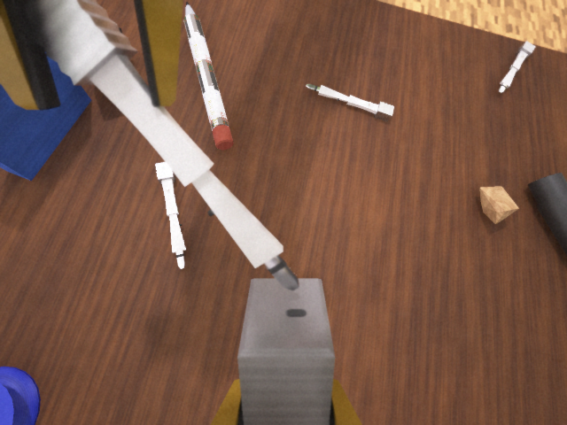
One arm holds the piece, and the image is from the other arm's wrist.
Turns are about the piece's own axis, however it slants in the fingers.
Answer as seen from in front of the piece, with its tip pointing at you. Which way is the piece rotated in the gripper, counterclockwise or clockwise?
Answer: counterclockwise
